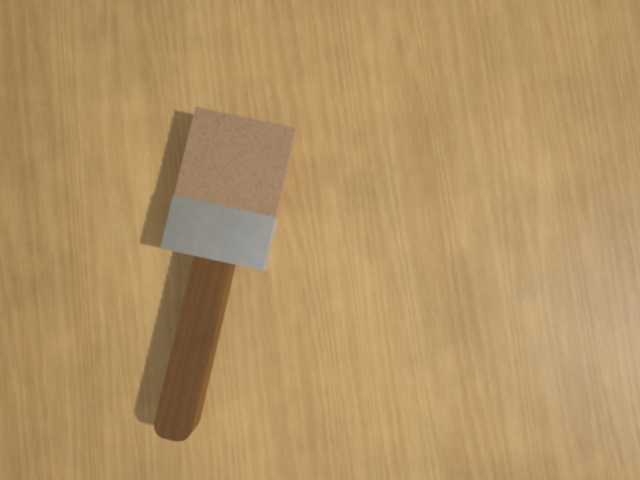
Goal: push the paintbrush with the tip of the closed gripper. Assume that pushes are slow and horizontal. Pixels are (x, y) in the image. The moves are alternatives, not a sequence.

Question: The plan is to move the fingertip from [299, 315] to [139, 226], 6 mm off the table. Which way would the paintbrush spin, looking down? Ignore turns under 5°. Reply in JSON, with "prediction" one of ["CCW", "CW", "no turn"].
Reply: {"prediction": "CW"}

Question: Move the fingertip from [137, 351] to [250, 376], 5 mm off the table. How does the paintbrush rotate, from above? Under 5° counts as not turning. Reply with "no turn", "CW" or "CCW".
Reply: CCW

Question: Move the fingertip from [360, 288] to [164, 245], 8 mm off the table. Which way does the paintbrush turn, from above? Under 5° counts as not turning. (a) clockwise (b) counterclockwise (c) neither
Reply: a

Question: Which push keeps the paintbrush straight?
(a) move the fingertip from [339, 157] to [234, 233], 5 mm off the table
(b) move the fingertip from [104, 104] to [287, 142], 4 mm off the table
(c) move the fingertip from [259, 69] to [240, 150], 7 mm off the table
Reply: (c)

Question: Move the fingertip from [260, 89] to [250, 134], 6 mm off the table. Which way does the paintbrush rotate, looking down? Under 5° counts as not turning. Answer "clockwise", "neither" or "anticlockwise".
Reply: neither
